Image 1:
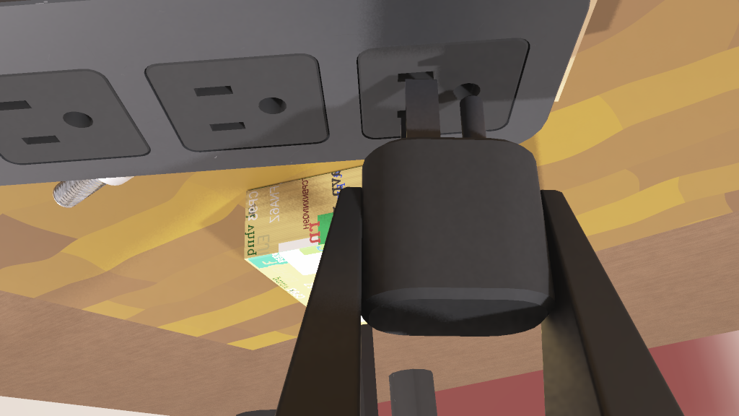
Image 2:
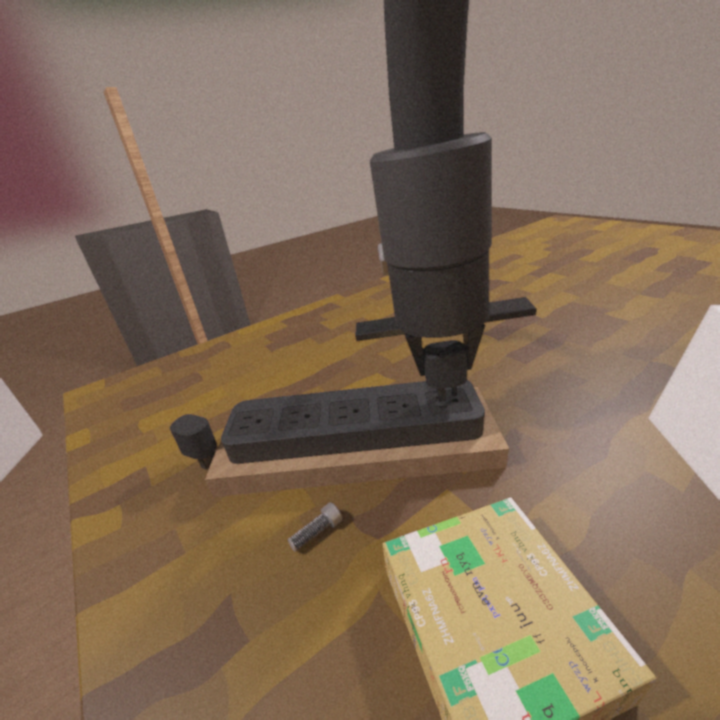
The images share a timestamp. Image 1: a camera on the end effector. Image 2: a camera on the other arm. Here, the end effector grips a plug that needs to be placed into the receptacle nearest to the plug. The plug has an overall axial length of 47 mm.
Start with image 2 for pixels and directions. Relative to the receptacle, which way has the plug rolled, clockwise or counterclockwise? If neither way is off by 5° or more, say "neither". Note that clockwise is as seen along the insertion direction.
neither
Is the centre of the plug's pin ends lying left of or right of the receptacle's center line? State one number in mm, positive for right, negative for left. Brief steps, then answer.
Tip at [447, 395], receptacle at [448, 401]
Gap along the axis ≈ 3.6 mm
Pushed straight in, it lands at [447, 399]
Its miss has a component of 0.5 px left
Scale that way ≈ 1.23 px/mm
Offset = 0.5 / 1.23 = 0.4 mm
=> -0.4
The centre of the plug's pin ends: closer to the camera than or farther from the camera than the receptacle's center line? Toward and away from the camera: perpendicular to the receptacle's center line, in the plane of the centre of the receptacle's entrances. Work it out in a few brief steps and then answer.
Image 2: tip at [447, 395], receptacle at [448, 401]
Image 1: tip at [442, 100], receptacle at [439, 93]
Let g be the gap along the axis, d the offset away from image 2's camera, and s the offset to the right in image 2
s ≈ -0.4 mm
In image 2 it looks 4.4 mm out along the axis: 0.79 g + 0.61 d = 4.4
In image 1 it looks 1.4 mm out along the axis: 0.8 g - 0.55 d + 0.22 s = 1.4
Solving: g = 3.6 mm, d = 2.5 mm
=> Farther
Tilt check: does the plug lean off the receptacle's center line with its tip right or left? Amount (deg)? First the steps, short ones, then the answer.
Tip at [447, 395]
30 mm back along its center line: [445, 365]
If it were straight, that would be at [447, 365]
The difference has a component of 2.6 px left
At about 1.29 px/mm, that's 2.6 / 1.29 = 2.0 mm
Its rear end leans asin(2.0 / 30) = 4° that way, so its tip points right
=> 4° right
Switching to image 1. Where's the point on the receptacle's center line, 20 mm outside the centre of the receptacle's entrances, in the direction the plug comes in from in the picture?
[450, 175]
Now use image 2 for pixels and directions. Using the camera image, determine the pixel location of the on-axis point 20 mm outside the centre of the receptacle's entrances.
[448, 381]
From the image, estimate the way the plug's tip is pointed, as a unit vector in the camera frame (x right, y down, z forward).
[0.18, 0.84, 0.51]
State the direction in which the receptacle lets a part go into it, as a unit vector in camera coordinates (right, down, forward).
[0.11, 0.85, 0.52]
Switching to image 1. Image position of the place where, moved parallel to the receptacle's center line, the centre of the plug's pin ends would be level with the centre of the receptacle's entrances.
[440, 86]
